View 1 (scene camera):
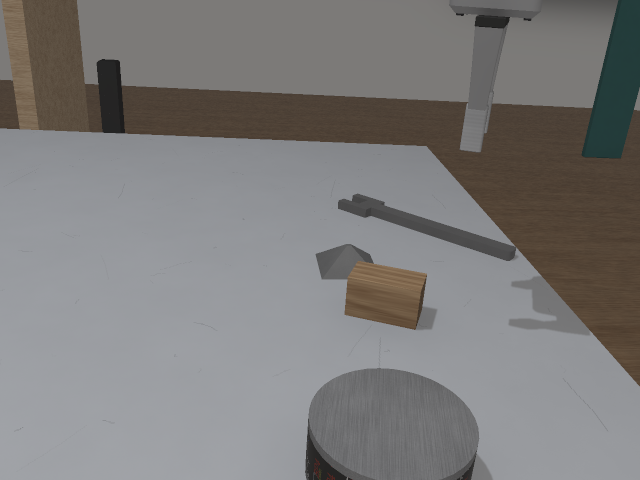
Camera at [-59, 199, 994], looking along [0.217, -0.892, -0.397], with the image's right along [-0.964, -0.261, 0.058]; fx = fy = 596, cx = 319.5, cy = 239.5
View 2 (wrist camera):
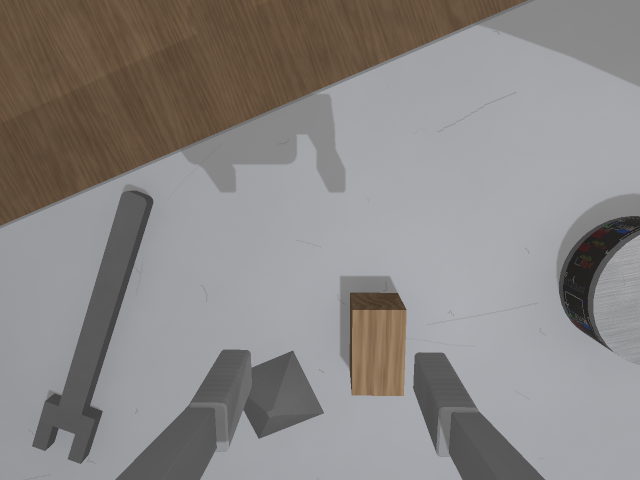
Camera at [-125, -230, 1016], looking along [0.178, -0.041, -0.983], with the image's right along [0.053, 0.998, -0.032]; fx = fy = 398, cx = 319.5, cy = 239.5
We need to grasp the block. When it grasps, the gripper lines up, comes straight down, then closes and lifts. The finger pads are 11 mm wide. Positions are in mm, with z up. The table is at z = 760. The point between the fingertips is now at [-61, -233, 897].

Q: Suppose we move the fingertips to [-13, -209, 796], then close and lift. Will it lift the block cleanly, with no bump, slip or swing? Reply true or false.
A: false

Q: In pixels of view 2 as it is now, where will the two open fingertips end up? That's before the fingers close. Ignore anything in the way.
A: [333, 358] and [421, 359]

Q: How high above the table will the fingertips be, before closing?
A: 36 mm

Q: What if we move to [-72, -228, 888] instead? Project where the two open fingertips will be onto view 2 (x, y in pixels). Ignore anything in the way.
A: [269, 325] and [423, 327]

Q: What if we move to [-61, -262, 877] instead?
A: [186, 345] and [324, 347]

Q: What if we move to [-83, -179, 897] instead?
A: [420, 297] and [593, 299]

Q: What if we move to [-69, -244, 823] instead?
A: [260, 283] and [363, 284]

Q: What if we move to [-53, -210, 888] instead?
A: [326, 374] and [478, 377]

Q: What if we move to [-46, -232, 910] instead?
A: [253, 438] and [428, 442]

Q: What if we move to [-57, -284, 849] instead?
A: [163, 328] and [278, 329]
